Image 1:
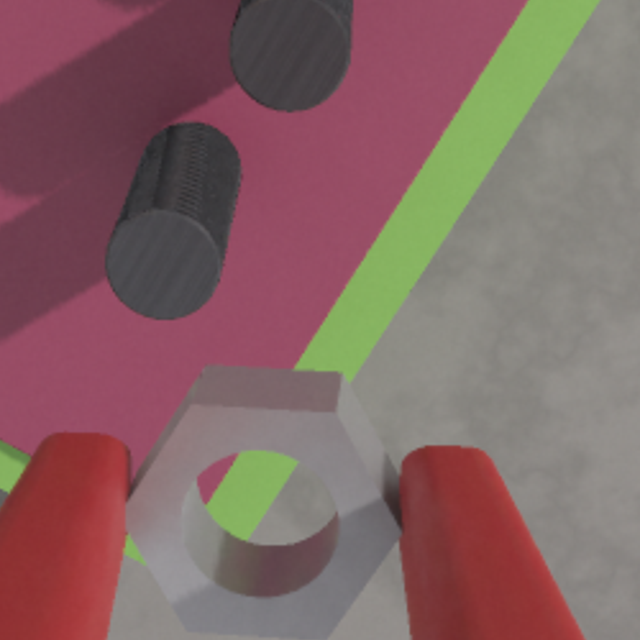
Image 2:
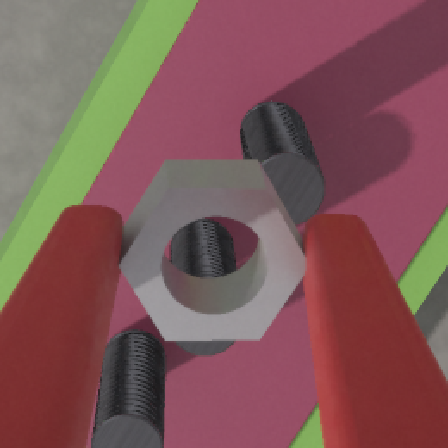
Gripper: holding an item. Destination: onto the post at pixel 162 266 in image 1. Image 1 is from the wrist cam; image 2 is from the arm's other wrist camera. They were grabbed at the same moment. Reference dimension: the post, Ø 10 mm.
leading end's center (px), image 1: [271, 477]
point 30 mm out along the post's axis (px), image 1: [119, 409]
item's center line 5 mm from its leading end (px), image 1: [264, 504]
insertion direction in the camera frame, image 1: [0.03, -0.39, 0.92]
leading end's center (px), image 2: [209, 232]
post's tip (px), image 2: [287, 190]
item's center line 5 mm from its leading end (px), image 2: [212, 251]
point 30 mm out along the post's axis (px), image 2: [309, 275]
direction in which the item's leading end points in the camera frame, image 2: [-0.08, -0.35, 0.93]
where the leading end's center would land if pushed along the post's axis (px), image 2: [205, 153]
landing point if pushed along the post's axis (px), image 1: [287, 323]

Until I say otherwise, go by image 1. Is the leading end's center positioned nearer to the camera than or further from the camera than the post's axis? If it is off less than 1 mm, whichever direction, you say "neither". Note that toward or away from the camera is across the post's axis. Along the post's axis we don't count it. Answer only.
further

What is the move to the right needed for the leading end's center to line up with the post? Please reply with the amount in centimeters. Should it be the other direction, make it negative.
-1.1

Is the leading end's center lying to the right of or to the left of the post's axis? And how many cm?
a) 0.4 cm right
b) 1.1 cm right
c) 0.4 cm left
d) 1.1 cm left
b

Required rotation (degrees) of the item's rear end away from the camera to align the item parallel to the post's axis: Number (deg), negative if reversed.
3
